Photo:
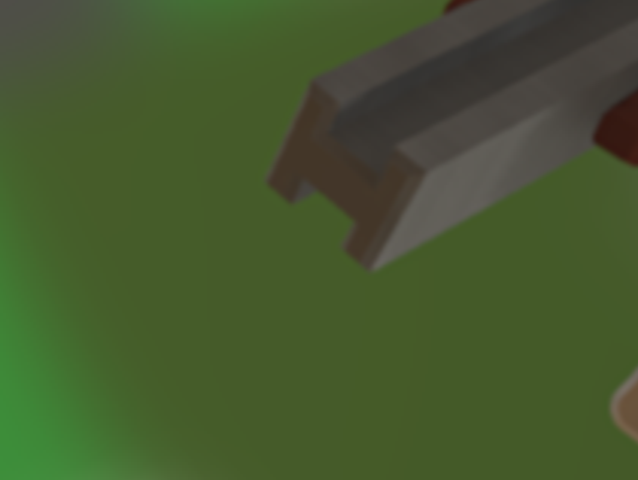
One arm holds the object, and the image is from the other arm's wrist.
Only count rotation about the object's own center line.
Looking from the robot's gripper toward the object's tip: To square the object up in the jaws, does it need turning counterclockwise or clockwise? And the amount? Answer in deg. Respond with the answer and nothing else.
3.2 degrees clockwise

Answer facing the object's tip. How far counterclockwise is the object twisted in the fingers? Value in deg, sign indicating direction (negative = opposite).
-3.2

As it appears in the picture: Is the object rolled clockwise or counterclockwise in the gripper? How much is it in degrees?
3.2 degrees clockwise
